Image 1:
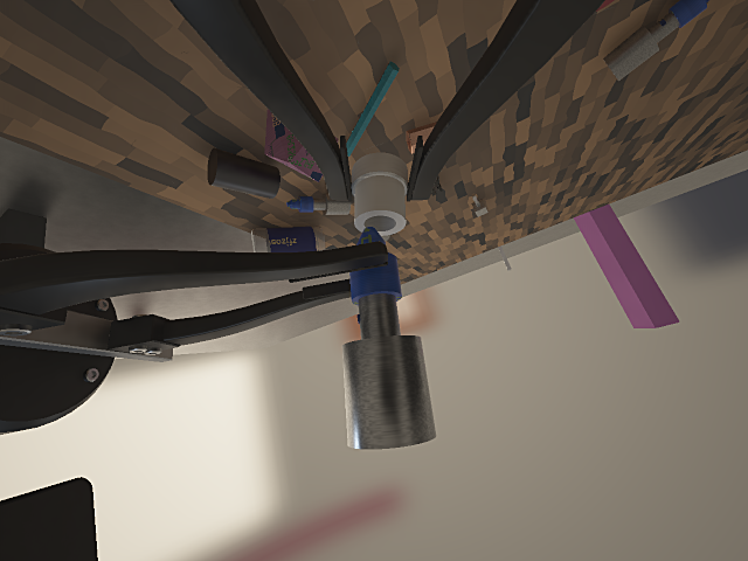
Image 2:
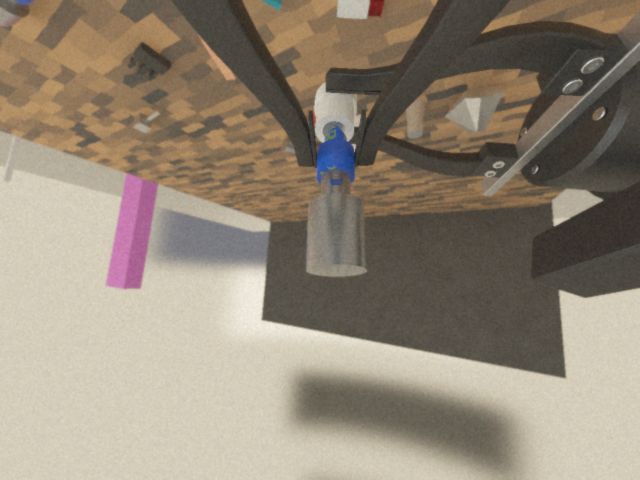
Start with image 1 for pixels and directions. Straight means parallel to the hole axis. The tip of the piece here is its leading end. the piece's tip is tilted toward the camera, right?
no

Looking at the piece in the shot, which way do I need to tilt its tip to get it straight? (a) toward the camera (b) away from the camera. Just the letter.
a

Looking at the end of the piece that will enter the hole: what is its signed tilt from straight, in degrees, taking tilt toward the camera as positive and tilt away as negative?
-3°

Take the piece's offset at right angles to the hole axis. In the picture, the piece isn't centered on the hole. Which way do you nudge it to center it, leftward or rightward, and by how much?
Rightward, 4.1 mm

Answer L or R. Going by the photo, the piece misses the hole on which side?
L

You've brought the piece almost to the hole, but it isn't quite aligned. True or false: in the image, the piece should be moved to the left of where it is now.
False

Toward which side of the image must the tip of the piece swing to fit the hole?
Right

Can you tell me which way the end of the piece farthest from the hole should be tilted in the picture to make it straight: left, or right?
Left

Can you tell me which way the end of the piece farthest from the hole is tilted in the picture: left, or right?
Right
